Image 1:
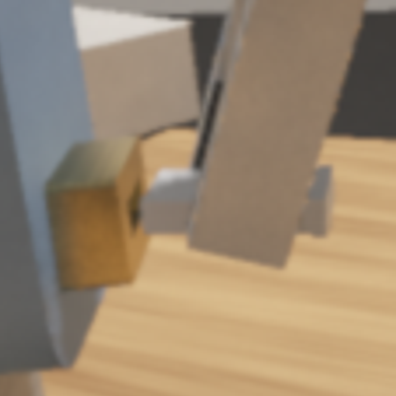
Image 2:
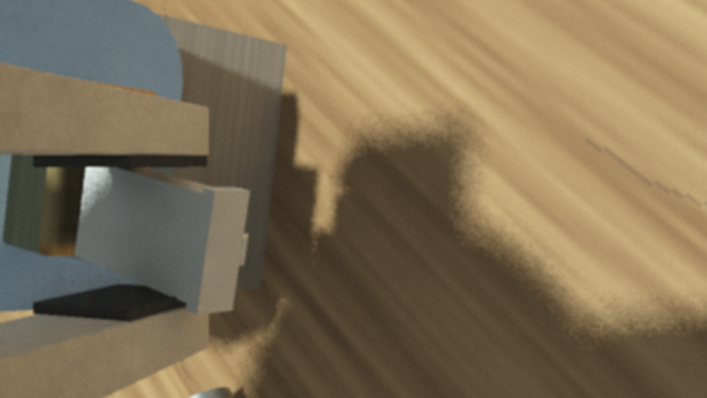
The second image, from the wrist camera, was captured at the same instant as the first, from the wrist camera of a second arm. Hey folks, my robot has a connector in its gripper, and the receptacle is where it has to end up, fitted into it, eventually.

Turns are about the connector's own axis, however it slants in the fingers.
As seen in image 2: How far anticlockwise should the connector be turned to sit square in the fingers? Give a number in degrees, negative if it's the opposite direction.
2
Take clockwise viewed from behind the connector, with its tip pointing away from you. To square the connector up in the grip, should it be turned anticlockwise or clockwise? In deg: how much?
2° anticlockwise
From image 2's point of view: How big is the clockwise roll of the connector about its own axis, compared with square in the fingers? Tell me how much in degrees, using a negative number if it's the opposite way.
2
